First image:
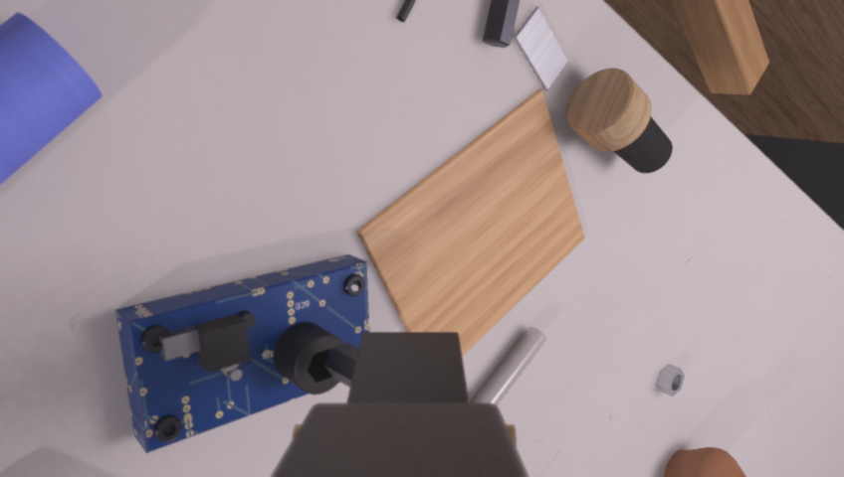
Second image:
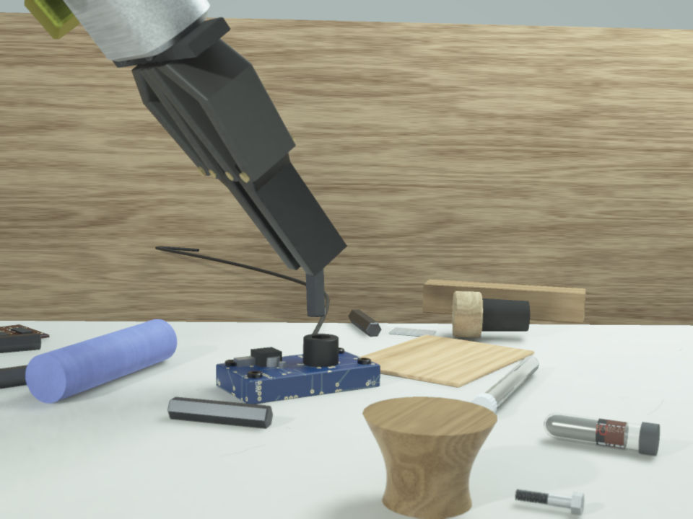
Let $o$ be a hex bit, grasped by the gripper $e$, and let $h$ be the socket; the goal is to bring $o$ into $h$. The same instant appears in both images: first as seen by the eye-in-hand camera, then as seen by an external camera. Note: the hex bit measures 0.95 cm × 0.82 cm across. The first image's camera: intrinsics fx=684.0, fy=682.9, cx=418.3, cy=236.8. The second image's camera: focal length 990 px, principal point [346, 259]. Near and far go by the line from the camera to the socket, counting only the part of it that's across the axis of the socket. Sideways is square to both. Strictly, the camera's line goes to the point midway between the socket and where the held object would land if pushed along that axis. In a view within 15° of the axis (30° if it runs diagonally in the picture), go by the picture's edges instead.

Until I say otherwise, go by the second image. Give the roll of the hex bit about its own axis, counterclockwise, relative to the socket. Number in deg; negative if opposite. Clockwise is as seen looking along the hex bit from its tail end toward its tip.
-1
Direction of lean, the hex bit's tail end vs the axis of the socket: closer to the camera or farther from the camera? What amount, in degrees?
Farther, 3°
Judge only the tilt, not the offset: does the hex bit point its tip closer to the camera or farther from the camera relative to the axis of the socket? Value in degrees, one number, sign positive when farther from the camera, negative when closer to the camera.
-3
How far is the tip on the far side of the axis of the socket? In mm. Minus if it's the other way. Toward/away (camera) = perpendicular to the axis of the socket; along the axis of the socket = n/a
4.4
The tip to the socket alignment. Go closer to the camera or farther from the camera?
Closer
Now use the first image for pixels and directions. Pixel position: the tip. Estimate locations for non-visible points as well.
[340, 360]
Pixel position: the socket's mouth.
[323, 365]
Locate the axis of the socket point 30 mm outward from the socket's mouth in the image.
[389, 411]
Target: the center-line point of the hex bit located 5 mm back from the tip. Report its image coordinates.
[351, 365]
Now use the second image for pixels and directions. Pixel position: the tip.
[316, 316]
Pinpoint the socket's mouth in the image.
[321, 336]
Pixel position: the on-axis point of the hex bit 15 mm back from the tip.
[315, 284]
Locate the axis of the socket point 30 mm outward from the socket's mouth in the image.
[322, 272]
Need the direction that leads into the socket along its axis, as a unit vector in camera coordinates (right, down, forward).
[-0.02, 0.99, 0.13]
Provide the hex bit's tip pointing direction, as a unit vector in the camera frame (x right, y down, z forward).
[0.03, 1.00, 0.08]
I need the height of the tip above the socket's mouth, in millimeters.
8.9 mm
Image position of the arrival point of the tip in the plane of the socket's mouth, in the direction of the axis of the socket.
[316, 334]
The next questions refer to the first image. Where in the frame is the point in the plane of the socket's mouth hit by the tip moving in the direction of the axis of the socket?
[322, 348]
